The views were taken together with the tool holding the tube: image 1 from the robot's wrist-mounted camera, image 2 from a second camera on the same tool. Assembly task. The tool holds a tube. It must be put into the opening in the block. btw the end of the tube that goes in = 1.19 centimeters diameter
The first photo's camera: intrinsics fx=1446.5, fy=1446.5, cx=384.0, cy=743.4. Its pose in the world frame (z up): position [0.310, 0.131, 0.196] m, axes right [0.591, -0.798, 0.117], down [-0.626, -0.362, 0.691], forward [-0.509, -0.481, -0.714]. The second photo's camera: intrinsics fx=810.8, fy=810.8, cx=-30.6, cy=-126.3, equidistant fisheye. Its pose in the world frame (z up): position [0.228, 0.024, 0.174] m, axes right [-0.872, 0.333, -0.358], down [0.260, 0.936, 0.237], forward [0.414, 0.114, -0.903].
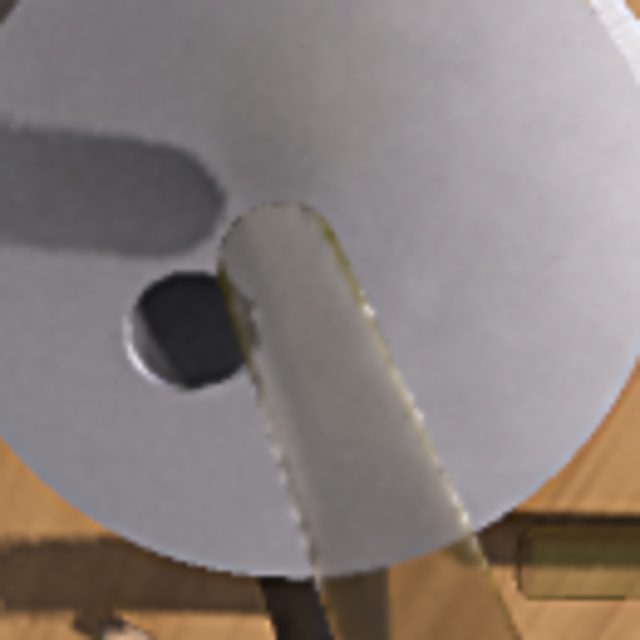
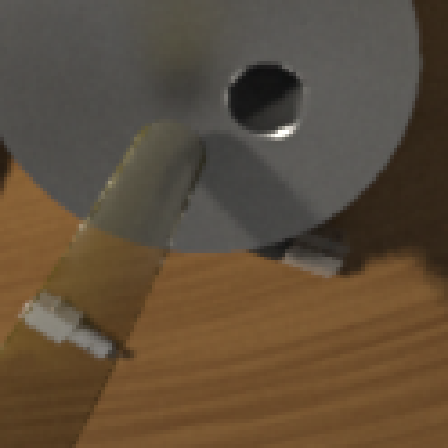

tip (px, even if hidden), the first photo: (277, 258)
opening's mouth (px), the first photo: (193, 334)
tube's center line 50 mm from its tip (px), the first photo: (400, 574)
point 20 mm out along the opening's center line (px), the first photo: (197, 435)
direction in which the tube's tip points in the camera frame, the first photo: [-0.23, -0.69, 0.69]
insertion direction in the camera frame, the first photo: [-0.12, -0.69, 0.71]
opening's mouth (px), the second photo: (266, 101)
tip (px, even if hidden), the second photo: (170, 150)
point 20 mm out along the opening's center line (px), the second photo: (261, 168)
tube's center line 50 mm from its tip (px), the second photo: (61, 353)
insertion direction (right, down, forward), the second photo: [0.36, -0.24, 0.90]
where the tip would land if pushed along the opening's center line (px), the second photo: (178, 119)
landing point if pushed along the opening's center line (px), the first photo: (270, 214)
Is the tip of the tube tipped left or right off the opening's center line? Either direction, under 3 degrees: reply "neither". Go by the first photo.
left
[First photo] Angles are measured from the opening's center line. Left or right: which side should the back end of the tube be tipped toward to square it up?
Left
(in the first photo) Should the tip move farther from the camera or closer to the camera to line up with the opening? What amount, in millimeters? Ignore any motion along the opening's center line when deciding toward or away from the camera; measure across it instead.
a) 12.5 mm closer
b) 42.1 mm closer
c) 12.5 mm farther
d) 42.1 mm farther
c
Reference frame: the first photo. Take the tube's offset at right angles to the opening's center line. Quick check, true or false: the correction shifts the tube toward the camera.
False
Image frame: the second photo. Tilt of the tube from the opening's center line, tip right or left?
right
